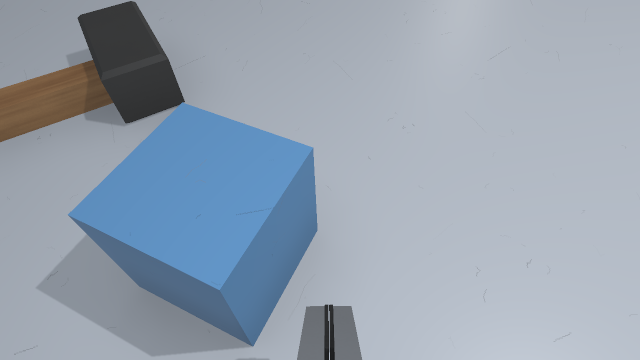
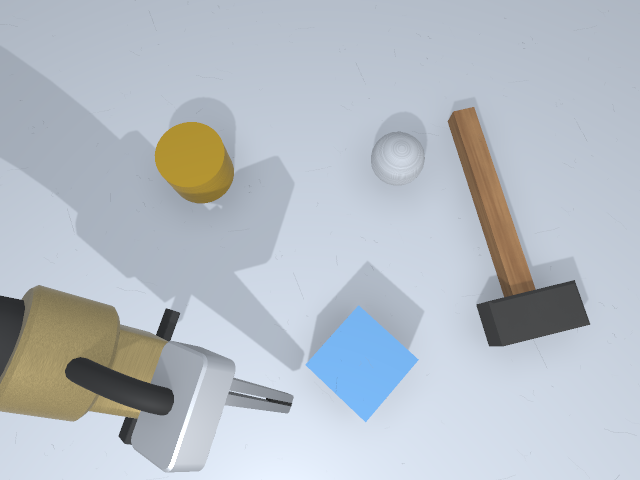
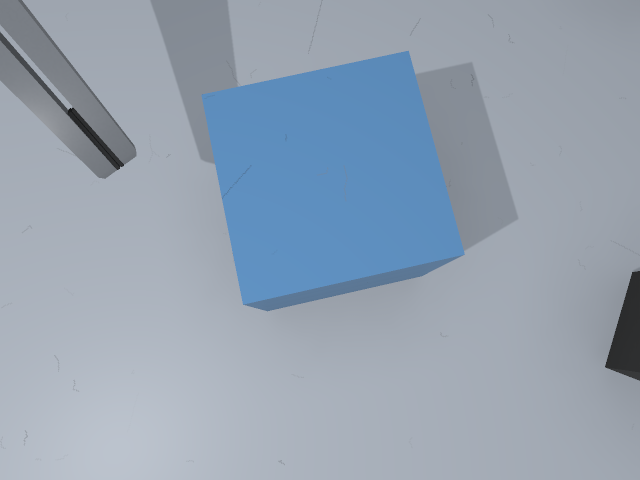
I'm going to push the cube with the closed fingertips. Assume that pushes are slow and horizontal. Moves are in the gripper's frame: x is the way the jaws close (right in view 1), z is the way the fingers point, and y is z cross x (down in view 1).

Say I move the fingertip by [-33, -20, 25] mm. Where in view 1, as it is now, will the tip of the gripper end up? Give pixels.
[240, 229]

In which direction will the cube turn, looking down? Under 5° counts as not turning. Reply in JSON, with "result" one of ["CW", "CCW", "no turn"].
{"result": "no turn"}

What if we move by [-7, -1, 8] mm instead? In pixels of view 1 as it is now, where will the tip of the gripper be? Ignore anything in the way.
[307, 299]

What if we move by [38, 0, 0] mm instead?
[446, 313]

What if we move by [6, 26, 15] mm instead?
[344, 353]
